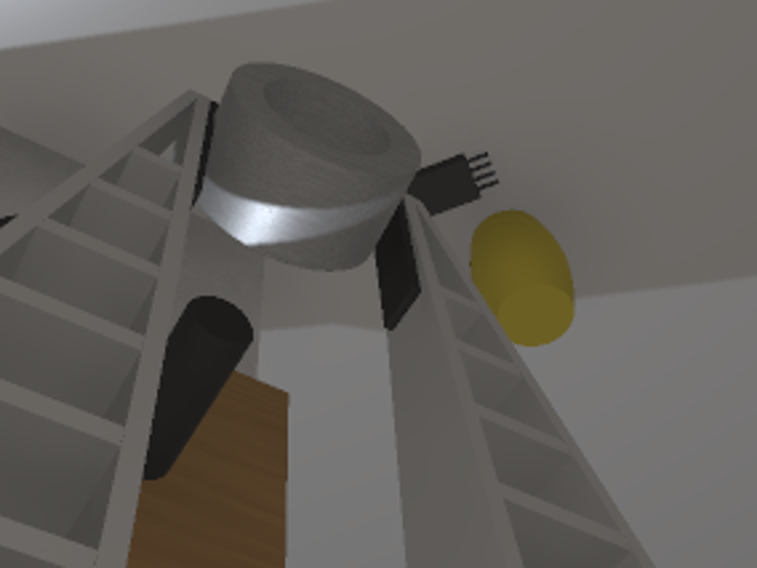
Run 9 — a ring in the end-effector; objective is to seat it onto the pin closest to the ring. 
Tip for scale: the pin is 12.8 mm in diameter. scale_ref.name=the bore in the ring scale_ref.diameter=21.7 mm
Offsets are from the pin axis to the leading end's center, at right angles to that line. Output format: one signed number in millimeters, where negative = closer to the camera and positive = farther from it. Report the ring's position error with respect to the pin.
4.2
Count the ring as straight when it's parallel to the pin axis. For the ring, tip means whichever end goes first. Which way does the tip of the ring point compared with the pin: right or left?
Right
